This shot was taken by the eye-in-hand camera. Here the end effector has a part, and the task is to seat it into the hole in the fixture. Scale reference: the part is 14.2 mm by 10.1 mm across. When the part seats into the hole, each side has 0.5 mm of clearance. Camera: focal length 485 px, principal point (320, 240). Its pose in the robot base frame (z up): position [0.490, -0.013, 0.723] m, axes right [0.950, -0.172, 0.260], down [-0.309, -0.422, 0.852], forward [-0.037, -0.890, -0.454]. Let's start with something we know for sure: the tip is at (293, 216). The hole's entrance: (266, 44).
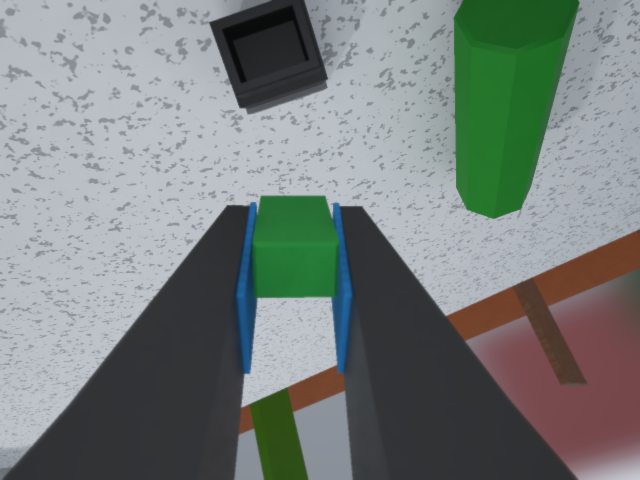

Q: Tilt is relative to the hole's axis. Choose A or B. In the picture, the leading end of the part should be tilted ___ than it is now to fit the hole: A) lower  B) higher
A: A
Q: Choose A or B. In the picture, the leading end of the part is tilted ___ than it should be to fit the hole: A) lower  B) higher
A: B
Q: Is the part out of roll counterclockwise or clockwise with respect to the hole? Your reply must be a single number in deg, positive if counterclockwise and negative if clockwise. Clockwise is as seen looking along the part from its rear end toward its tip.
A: -19
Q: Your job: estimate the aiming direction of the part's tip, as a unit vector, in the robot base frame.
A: [0.01, -0.68, -0.74]
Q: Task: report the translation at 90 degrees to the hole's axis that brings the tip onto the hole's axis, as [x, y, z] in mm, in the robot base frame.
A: [6.4, 24.2, -26.5]
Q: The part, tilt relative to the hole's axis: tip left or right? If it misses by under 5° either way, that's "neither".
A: neither
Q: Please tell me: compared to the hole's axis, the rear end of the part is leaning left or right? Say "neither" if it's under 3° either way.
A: neither
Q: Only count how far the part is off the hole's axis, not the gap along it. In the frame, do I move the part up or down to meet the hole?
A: up
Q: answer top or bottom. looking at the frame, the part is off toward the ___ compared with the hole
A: bottom
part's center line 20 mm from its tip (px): (294, 248)
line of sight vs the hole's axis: 7°
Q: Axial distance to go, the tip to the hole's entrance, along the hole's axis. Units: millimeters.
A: Hard to tell from nearly end-on: probably 0 to 5 mm. A look from the side would help.
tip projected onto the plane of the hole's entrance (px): (293, 216)
